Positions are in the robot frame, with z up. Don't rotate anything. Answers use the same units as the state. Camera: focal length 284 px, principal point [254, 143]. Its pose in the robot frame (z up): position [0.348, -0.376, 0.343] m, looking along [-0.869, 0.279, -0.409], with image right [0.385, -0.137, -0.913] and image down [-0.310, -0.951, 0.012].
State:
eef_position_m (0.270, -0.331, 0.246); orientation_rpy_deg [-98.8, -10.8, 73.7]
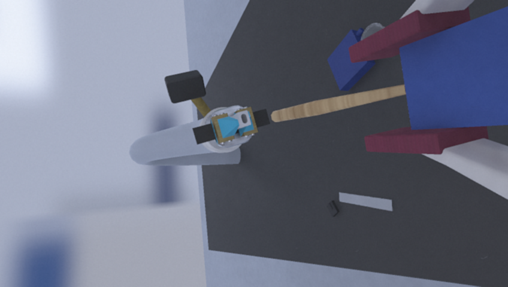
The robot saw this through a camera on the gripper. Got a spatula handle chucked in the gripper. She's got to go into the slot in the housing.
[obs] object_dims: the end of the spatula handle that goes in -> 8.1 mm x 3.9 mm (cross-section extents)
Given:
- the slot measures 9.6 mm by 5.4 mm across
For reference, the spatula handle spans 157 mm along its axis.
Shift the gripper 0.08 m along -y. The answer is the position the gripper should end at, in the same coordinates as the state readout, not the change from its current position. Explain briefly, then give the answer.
Now at (0.270, -0.331, 0.246)
Move by (0.000, -0.080, 0.000)
x: 0.270 + 0.000 = 0.270
y: -0.331 - 0.080 = -0.411
z: 0.246 + 0.000 = 0.246
Answer: (0.270, -0.411, 0.246)
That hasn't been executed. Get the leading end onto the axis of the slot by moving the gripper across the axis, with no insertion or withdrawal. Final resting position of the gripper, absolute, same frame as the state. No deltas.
(0.271, -0.324, 0.251)
